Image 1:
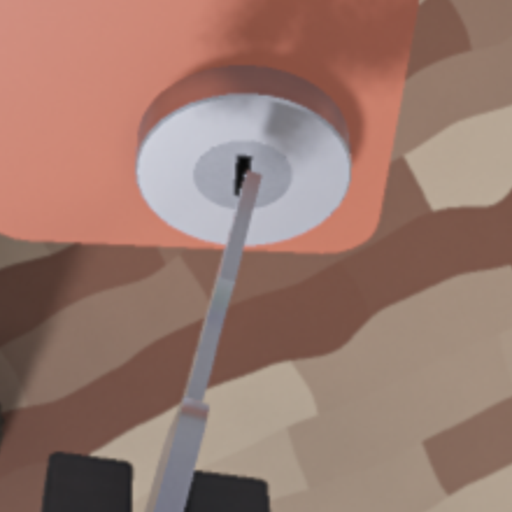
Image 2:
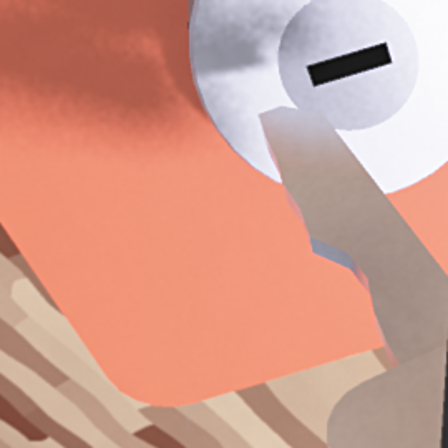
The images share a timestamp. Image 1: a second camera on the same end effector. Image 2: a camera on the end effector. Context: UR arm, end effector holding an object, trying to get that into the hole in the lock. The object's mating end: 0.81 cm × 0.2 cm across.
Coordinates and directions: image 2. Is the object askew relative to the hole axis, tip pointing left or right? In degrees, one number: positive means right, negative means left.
-19
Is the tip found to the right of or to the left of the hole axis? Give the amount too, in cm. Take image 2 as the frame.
0.84 cm left
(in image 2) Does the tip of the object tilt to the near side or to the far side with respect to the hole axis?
Near side
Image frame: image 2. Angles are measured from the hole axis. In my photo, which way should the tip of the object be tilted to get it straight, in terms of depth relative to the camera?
Away from the camera
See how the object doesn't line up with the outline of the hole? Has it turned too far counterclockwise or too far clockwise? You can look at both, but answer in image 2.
clockwise
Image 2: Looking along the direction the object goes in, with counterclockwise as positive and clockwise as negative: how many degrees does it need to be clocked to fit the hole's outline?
8°
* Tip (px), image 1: [253, 176]
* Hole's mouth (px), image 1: [242, 175]
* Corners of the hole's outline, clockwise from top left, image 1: [236, 154], [252, 155], [249, 196], [233, 195]
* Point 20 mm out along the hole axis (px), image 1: [244, 286]
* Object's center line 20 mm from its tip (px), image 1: [215, 314]
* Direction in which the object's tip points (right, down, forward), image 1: [0.29, -0.81, 0.51]
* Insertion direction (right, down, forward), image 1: [0.07, -0.64, 0.76]
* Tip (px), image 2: [271, 118]
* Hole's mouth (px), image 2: [349, 64]
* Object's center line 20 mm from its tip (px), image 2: [369, 252]
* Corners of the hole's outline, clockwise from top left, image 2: [305, 65], [386, 41], [392, 63], [313, 86]
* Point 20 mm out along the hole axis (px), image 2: [375, 166]
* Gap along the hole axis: 0.81 cm
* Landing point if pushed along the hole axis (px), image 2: [266, 79]
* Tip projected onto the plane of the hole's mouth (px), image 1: [252, 134]
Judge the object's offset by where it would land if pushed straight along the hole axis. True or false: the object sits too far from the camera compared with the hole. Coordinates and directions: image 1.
False
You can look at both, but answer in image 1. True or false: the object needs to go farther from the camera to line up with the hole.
True
